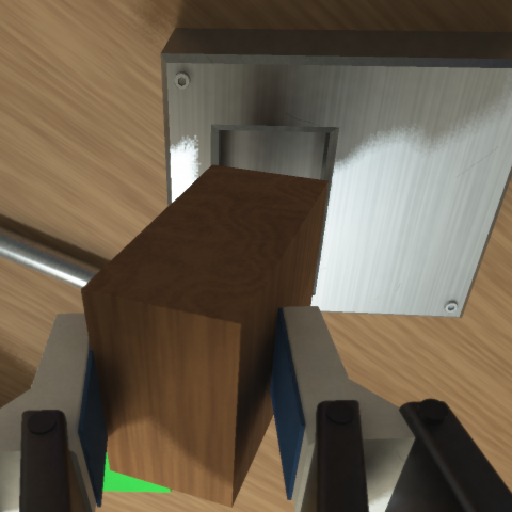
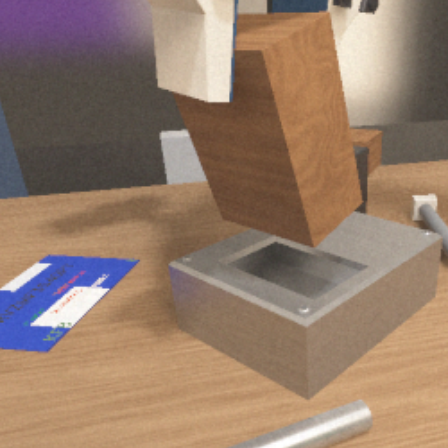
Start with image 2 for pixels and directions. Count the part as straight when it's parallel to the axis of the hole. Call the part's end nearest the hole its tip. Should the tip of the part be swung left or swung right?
It should be swung left.

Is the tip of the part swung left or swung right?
It's swung right.

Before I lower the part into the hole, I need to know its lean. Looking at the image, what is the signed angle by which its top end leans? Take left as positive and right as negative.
11.9°

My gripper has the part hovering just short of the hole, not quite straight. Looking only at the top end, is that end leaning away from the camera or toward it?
Toward the camera.

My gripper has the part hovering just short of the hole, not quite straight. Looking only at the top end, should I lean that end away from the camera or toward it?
Away from the camera.

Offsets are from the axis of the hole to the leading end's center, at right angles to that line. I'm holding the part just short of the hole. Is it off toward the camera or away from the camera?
It's off toward the camera.

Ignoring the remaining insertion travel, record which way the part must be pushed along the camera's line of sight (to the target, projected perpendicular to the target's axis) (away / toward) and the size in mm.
Away, 1.8 mm
